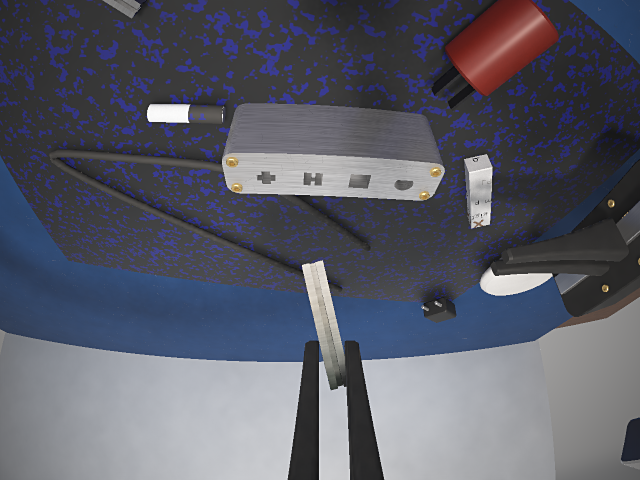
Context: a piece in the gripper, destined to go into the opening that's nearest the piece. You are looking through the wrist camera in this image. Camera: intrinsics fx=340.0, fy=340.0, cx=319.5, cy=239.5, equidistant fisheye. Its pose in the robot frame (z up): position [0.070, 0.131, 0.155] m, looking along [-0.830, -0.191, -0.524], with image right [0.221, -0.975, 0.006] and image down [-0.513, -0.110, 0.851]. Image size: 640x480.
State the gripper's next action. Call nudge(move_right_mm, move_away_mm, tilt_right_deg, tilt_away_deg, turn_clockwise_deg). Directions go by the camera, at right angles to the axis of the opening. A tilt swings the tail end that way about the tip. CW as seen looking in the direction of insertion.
nudge(0.2, 0.0, -13, -22, 4)

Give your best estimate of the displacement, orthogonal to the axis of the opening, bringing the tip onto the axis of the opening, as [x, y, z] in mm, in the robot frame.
[0.1, -0.2, 0.0]

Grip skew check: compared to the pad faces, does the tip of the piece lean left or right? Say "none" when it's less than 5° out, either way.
left

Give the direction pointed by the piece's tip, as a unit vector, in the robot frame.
[0.32, 0.29, -0.90]
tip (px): x=312, y=263
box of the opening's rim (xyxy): [303, 172, 323, 185]
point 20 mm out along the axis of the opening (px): x=312, y=211
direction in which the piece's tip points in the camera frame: [-0.22, -0.96, 0.15]

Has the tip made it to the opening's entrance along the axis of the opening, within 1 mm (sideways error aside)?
no
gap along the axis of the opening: 47.6 mm
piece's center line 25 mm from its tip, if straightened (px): x=311, y=319
